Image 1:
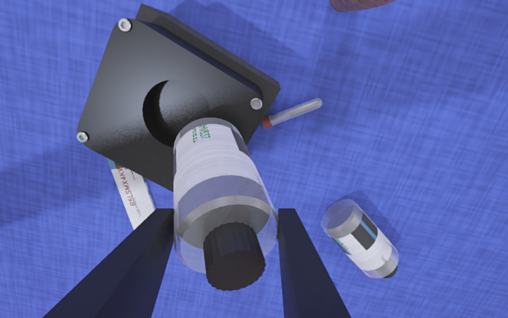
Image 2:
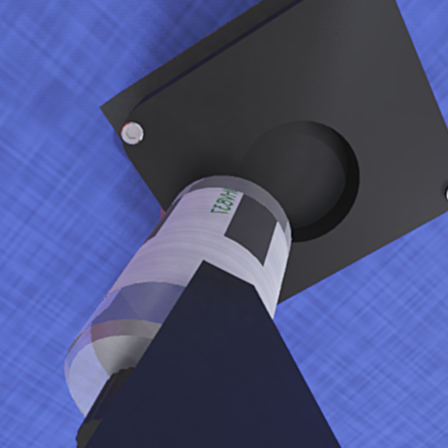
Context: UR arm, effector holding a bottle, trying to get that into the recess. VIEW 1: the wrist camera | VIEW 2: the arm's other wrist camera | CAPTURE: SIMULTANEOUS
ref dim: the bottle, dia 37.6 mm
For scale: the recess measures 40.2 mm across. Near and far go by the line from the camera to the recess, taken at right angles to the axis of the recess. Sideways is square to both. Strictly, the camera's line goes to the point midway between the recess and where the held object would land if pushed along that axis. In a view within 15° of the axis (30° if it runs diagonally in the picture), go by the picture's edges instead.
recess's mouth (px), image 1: x=176, y=115
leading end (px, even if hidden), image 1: x=209, y=148
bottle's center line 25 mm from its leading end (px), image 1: x=214, y=173
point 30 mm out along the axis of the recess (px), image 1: x=157, y=129
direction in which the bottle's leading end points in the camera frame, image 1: [-0.24, -0.50, 0.83]
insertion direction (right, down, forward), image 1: [0.04, -0.35, 0.94]
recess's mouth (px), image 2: x=298, y=184
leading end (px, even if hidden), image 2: x=229, y=230
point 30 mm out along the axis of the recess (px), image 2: x=320, y=213
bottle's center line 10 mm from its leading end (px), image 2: x=222, y=247
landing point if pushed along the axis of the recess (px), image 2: x=226, y=217
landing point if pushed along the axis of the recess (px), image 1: x=213, y=141
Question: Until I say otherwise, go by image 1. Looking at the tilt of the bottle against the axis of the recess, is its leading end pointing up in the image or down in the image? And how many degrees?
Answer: 10° up
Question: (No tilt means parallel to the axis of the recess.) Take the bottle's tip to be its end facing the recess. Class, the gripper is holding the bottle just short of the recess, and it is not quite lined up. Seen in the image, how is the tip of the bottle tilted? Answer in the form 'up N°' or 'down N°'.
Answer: up 10°
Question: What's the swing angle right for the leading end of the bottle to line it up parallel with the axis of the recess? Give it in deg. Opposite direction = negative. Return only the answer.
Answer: 16
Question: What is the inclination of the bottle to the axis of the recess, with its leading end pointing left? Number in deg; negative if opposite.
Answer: 16
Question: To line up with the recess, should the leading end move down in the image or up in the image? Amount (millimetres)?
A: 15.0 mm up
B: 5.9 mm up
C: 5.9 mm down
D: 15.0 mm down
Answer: A
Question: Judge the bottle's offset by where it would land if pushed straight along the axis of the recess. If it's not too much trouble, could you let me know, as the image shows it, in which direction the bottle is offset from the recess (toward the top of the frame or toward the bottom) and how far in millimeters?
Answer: Toward the bottom of the frame, 15.0 mm
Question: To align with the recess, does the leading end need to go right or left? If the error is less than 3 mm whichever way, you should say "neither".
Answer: left
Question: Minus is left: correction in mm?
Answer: -20.4 mm
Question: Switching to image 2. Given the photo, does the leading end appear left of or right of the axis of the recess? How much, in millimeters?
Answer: 25.4 mm left
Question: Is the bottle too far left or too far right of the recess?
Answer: left
